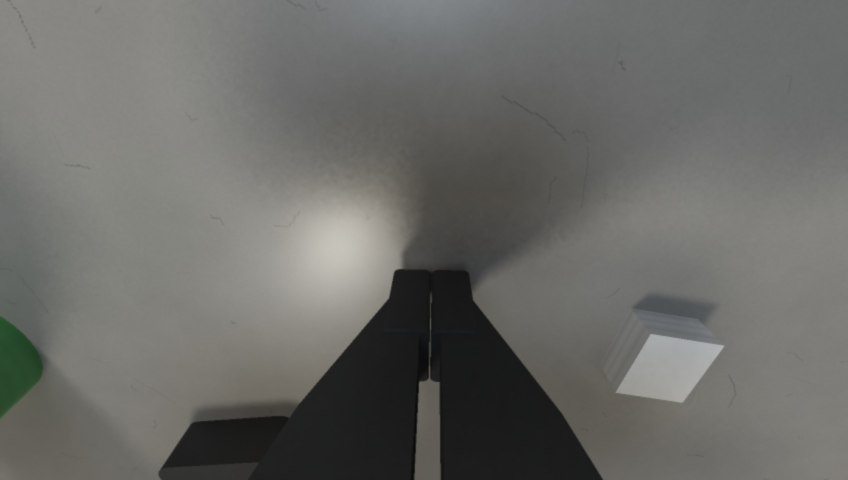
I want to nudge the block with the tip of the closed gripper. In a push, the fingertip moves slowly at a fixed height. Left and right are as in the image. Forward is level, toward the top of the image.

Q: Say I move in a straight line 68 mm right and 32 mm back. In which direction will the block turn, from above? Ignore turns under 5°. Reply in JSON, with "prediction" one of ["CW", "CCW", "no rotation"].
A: {"prediction": "CCW"}
